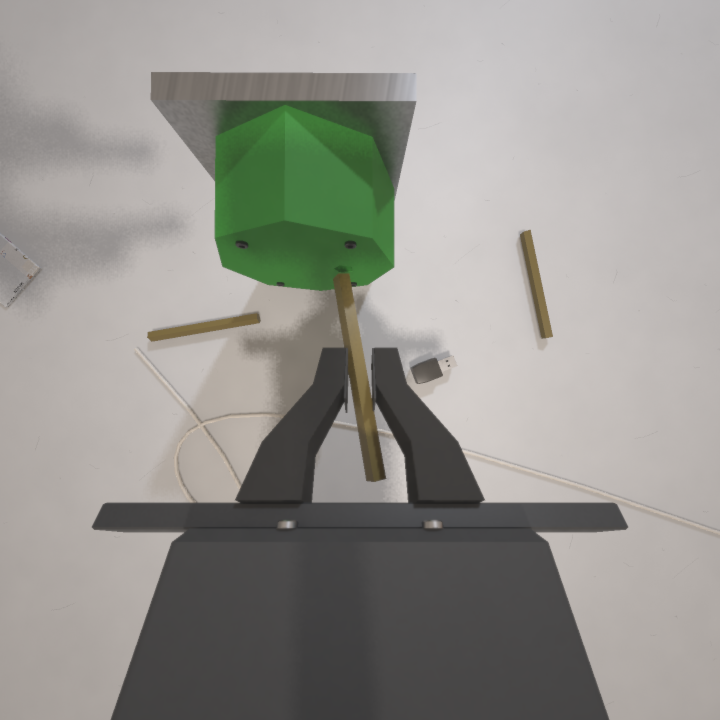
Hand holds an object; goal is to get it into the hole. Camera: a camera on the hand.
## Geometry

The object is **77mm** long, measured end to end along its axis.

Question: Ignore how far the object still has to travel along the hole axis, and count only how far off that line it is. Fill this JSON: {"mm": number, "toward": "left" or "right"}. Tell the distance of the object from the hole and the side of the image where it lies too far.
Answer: {"mm": 0.7, "toward": "left"}

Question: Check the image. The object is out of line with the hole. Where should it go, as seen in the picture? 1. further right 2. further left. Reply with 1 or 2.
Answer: 1

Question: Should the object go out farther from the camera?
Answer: Yes

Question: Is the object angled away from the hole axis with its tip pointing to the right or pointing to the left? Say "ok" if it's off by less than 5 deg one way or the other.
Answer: left

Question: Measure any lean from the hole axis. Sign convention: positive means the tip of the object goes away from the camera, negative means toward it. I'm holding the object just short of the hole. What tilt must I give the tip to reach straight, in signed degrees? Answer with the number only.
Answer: -13

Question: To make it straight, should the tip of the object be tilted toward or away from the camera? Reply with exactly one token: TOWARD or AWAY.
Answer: TOWARD

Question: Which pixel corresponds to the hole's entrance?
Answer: (343, 269)

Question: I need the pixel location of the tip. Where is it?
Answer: (342, 277)

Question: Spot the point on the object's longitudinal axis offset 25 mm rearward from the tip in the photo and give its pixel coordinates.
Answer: (352, 335)

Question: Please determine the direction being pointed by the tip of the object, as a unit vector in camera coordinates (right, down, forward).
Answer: [-0.17, -0.96, 0.22]

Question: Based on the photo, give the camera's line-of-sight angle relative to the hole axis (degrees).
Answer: 70

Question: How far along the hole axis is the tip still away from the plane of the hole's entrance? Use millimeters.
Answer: 6.6 mm

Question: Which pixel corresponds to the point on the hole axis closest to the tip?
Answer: (343, 284)

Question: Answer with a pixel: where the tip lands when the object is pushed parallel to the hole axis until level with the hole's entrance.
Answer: (342, 261)
